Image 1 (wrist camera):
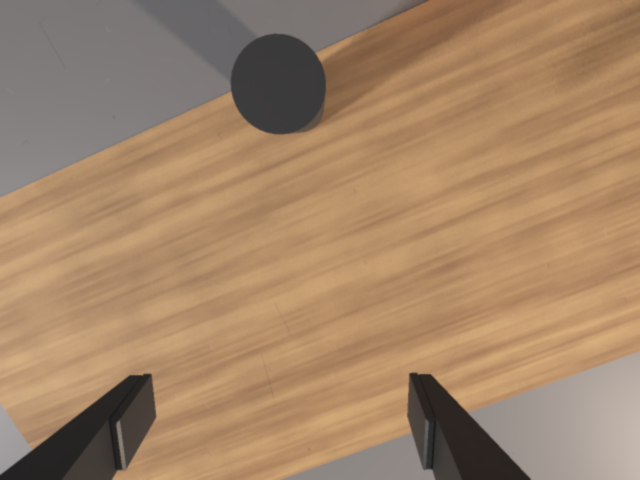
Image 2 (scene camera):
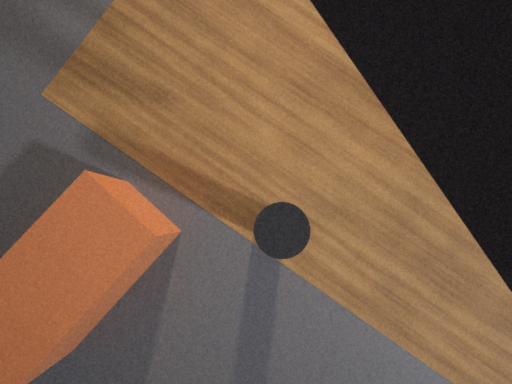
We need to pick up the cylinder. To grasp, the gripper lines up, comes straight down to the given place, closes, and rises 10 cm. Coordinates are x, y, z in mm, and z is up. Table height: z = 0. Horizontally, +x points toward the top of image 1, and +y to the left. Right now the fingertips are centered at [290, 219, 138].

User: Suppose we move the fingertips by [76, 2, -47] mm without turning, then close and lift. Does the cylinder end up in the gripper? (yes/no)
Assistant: yes

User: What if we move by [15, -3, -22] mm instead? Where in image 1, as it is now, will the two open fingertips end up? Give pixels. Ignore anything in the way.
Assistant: [191, 300] and [407, 299]

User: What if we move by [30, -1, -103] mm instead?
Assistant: [235, 201] and [368, 201]

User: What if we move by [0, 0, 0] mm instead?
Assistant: [155, 396] and [407, 395]

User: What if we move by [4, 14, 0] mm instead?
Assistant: [93, 380] and [348, 380]

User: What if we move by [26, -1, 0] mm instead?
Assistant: [147, 293] and [416, 292]

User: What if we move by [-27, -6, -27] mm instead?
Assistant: [214, 420] and [407, 419]

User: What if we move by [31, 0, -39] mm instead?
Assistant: [193, 230] and [388, 229]
